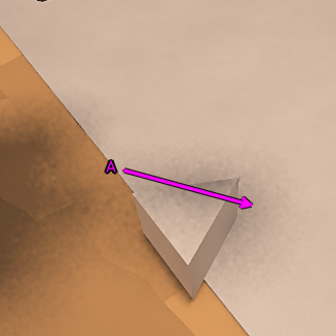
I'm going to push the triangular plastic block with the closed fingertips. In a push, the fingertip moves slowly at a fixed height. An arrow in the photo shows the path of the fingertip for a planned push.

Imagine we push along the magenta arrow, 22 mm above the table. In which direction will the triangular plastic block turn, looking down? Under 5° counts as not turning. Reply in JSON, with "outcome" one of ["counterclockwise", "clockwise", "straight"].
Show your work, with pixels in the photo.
The push goes from (124, 170) to (250, 204).
In the photo, it goes mostly right.
The center of mass is at (189, 229). Projected to the push's height, it's at (188, 220).
The push's line passes above the center of mass.
Pushing right, above the center of mass, turns it clockwise.
Answer: {"outcome": "clockwise"}
